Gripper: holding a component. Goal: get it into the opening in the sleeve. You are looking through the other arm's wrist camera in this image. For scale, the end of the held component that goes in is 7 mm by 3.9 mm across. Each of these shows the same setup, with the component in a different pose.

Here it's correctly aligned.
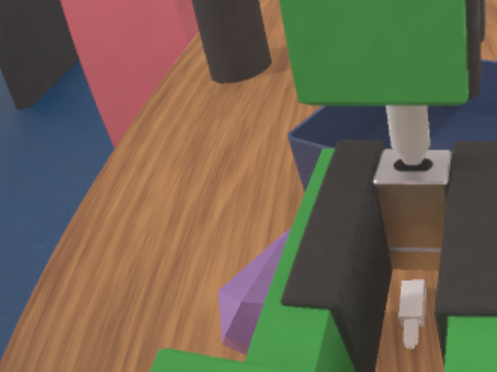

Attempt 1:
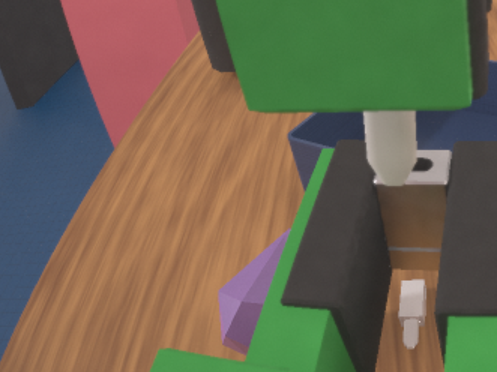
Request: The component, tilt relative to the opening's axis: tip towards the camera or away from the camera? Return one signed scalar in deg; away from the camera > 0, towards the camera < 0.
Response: -5.3

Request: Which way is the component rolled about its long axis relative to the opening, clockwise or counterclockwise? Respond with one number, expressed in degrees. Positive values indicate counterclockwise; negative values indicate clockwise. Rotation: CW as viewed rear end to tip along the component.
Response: -0.6

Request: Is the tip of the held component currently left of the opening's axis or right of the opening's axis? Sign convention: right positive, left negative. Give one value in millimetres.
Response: -3

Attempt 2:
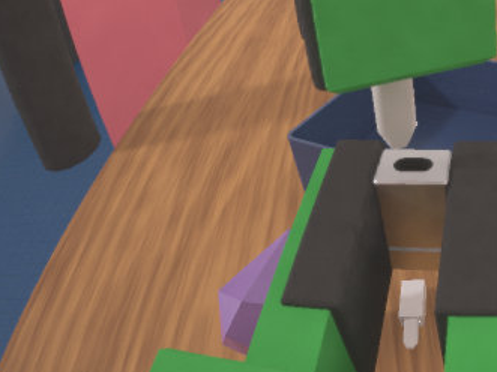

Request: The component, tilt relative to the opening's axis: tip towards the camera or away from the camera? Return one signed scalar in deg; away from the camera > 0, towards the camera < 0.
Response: 0.0

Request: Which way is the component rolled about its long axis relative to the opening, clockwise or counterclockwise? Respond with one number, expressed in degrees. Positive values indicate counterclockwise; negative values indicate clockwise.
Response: 24.6

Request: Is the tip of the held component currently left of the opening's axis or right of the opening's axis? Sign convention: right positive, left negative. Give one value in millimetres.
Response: -2

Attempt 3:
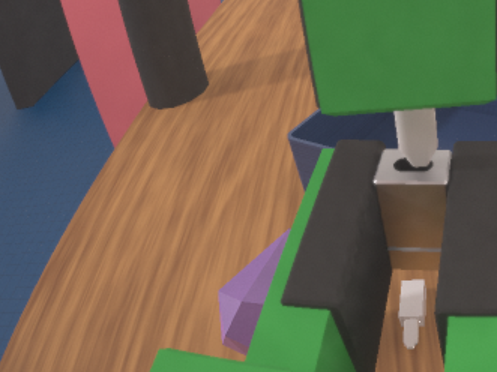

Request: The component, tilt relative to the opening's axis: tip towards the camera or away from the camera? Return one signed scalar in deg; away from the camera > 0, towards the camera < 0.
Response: 0.7

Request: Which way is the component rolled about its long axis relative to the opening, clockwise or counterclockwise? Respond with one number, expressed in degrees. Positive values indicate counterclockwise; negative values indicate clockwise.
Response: 5.0

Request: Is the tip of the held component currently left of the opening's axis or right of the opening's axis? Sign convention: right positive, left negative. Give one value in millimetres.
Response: 1

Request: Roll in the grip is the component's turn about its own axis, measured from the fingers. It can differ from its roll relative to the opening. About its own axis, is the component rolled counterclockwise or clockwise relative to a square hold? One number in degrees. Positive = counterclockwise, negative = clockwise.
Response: -3.9

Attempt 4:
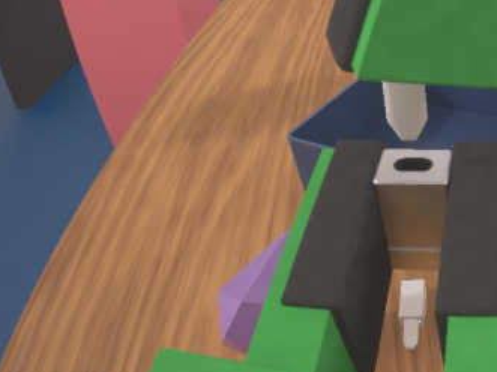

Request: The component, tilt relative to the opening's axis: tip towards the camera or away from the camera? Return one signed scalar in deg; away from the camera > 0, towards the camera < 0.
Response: 0.0

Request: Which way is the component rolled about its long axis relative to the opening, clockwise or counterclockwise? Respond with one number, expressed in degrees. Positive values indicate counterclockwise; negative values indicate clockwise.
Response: 0.0

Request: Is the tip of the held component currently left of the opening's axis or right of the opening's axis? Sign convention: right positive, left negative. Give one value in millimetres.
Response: 0

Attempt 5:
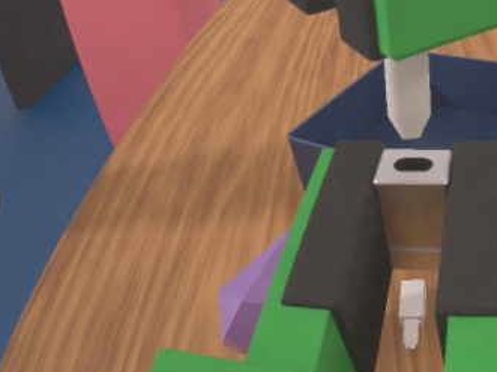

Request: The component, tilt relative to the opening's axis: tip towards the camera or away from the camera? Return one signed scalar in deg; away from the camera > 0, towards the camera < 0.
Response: -14.6

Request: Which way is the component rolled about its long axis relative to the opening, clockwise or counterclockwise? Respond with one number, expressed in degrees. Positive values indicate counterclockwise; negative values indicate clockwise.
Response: 15.6

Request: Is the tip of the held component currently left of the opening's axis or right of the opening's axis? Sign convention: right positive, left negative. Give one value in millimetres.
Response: 0

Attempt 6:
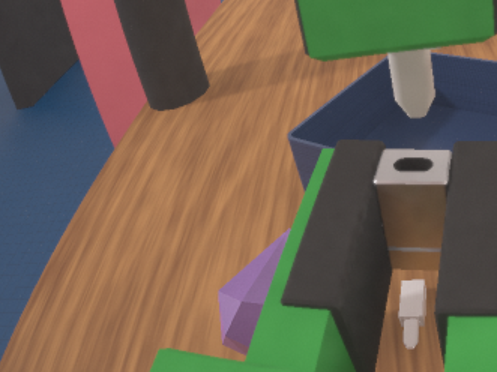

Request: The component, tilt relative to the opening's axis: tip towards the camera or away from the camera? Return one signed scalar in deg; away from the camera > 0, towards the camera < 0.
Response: 5.2

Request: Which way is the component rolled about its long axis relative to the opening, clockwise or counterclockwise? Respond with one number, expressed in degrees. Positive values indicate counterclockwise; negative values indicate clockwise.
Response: 5.1

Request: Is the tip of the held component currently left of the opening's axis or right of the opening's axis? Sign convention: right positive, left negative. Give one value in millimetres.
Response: 2

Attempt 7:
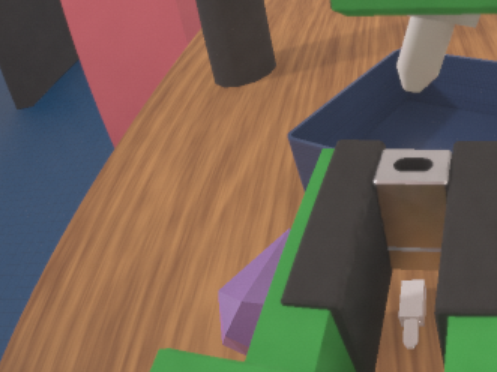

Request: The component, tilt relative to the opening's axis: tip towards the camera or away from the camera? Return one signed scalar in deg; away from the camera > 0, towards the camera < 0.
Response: 8.1

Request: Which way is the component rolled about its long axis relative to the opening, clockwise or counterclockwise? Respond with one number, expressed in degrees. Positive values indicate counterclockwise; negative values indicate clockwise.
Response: 15.0

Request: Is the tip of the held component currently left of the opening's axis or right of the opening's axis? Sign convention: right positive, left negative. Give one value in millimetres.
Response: 1
